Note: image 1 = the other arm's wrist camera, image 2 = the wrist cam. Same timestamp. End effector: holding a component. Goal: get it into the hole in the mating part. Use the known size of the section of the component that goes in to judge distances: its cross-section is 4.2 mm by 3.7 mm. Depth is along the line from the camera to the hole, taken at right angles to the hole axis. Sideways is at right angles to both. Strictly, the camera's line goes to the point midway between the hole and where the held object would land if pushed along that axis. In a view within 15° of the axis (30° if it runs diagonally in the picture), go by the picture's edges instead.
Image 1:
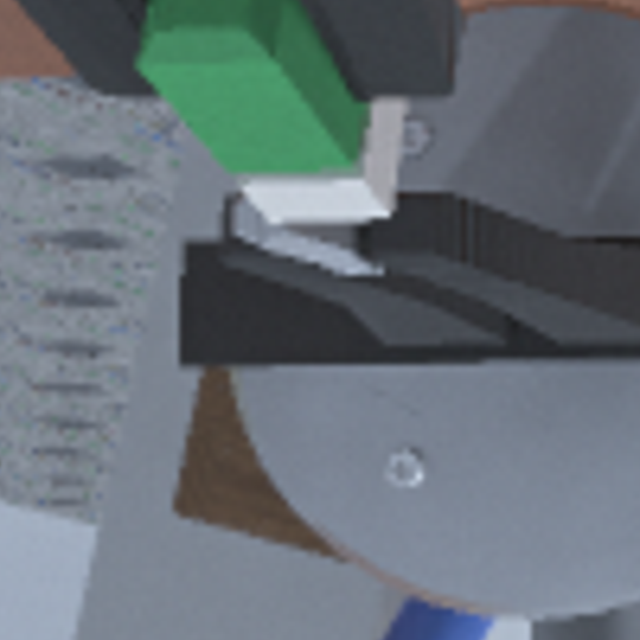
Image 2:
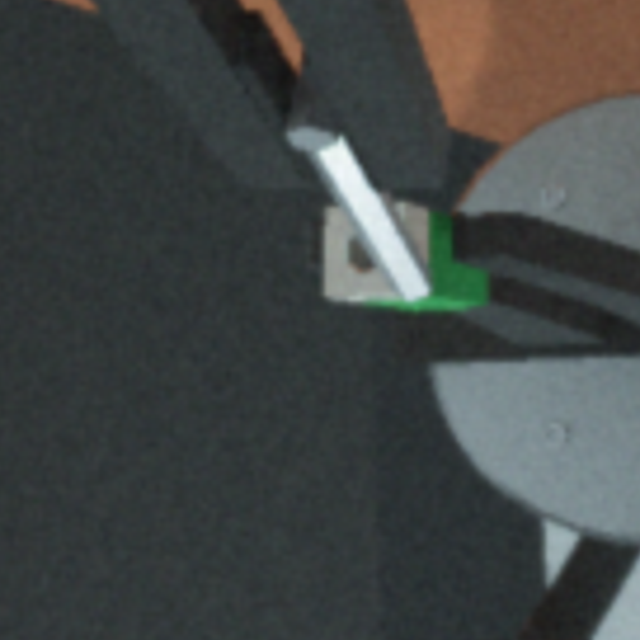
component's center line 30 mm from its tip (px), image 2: (327, 136)
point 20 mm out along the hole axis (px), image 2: (268, 229)
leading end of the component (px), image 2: (412, 283)
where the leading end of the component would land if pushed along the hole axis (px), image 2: (415, 283)
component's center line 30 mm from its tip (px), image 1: (350, 246)

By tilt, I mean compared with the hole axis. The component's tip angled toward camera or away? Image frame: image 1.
toward
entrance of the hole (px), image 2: (365, 249)
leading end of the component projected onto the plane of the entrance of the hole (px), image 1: (256, 211)
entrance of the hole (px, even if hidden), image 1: (339, 160)
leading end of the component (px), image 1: (259, 216)

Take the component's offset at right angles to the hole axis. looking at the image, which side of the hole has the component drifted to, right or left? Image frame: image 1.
left

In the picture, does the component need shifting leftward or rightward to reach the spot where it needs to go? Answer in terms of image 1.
It needs shifting rightward.
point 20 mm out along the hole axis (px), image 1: (424, 275)
